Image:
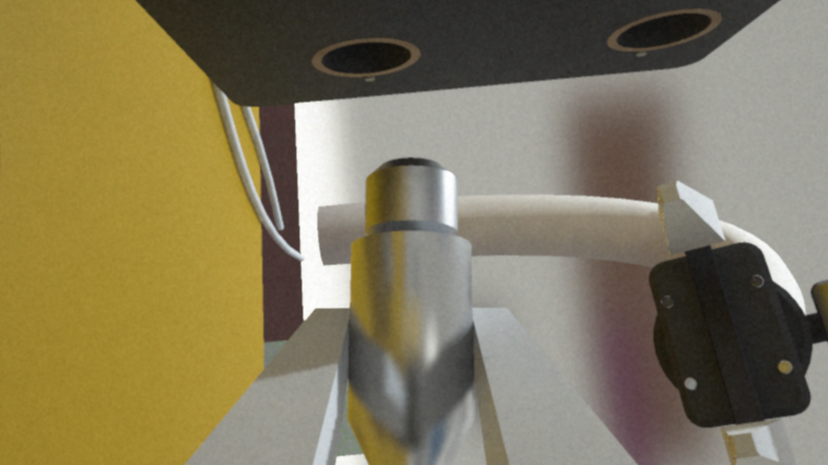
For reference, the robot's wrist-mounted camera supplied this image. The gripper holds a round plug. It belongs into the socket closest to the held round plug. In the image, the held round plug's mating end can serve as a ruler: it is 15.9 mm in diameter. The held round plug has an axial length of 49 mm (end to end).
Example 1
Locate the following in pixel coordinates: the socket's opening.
(366, 58)
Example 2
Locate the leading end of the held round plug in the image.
(411, 169)
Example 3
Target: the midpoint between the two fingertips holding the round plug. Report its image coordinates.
(411, 321)
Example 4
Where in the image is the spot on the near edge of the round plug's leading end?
(411, 157)
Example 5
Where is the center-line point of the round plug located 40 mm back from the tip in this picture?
(411, 405)
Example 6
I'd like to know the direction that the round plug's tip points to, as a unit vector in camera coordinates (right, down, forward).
[0.00, -0.97, 0.26]
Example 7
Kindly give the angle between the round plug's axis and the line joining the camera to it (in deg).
69 deg
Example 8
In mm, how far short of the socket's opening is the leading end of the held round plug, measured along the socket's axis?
22 mm
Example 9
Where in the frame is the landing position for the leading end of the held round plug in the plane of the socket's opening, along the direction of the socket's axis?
(399, 48)
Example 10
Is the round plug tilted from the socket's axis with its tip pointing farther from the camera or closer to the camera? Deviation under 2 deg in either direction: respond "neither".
Farther
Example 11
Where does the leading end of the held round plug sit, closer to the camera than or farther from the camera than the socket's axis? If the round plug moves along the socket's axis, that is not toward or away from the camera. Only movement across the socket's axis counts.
Closer
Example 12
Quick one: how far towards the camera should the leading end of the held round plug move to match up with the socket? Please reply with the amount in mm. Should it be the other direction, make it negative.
-4
